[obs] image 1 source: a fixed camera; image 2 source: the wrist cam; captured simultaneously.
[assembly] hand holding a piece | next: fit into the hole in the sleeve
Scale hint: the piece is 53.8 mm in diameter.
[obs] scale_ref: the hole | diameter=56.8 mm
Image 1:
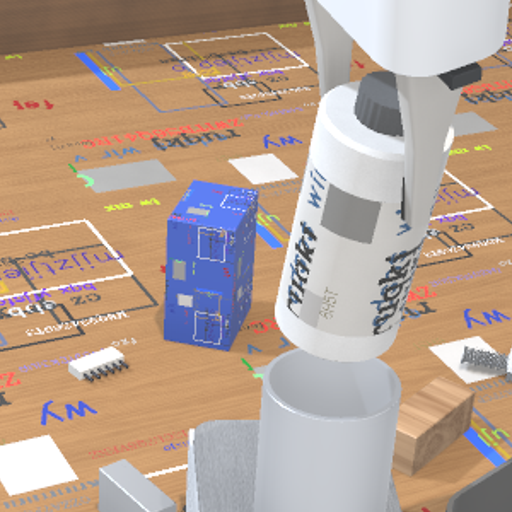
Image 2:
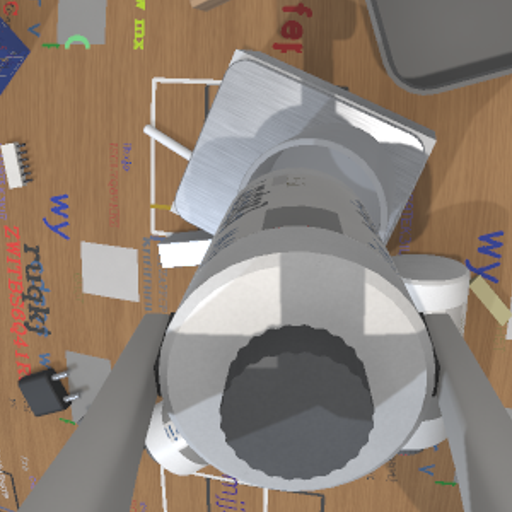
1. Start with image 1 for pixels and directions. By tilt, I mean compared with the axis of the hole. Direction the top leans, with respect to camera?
Toward the camera.
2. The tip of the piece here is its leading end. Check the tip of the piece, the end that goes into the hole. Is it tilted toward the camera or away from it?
Away from it
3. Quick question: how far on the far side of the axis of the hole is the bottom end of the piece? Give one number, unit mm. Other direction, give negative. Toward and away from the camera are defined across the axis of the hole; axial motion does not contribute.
-2
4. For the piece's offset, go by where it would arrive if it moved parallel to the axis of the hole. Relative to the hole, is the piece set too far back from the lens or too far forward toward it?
Too far forward toward the lens, 2 mm.
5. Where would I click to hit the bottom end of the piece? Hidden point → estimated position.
[335, 323]
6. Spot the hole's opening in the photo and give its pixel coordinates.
[332, 381]
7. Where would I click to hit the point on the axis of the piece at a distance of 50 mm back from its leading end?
[358, 232]
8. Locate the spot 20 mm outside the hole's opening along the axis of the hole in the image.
[336, 343]
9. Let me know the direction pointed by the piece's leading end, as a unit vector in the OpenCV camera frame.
[-0.19, 0.72, 0.66]
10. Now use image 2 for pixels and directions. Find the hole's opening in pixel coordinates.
[309, 215]
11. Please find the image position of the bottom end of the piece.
[296, 242]
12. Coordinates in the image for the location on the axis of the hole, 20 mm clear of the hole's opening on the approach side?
[300, 227]
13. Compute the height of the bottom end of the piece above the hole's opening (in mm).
32 mm
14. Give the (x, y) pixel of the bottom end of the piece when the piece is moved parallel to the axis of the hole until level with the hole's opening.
[312, 221]
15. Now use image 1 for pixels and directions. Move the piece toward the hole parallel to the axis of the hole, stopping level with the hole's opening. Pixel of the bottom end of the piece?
[329, 384]
